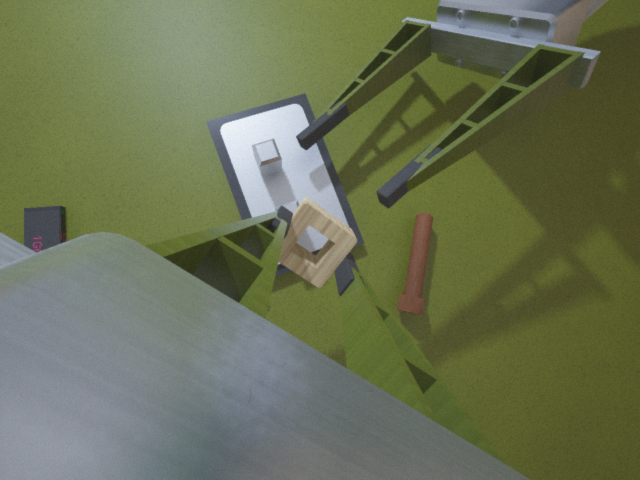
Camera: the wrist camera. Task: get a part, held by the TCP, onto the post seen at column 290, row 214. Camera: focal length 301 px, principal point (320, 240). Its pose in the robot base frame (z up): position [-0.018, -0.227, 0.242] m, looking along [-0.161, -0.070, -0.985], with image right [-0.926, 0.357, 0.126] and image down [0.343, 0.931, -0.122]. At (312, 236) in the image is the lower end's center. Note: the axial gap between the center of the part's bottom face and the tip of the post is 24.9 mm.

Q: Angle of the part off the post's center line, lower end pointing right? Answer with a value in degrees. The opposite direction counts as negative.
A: 5

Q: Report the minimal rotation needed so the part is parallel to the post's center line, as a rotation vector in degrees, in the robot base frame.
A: [20, -13, 0]

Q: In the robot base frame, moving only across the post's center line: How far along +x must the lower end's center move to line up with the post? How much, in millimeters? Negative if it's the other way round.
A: 4.1

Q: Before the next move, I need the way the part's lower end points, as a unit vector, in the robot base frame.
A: [-0.23, -0.34, -0.91]

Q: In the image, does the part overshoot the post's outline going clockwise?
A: No.

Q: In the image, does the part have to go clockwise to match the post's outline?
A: Yes.

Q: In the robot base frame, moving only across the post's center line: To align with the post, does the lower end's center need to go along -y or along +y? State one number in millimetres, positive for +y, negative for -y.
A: -19.7

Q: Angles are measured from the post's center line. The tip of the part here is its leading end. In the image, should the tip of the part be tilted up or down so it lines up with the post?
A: down

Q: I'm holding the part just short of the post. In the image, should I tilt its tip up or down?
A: Down

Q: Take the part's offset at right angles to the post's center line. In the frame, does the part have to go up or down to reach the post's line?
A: It has to go up in the frame.

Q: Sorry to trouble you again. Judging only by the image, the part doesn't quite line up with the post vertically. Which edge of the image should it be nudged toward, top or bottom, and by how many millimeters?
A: Top, 16.9 mm

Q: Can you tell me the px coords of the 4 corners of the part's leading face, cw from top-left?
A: (305, 196), (353, 230), (319, 274), (272, 243)

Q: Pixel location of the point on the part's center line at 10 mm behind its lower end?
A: (312, 242)

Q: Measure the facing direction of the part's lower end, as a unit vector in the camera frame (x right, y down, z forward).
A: [-0.03, -0.28, 0.96]

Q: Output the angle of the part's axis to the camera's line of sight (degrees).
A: 16

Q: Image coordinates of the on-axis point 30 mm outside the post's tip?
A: (292, 202)

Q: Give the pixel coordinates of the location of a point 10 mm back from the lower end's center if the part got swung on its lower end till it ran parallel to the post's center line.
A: (314, 234)

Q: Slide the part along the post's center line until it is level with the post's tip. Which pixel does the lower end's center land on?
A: (308, 242)
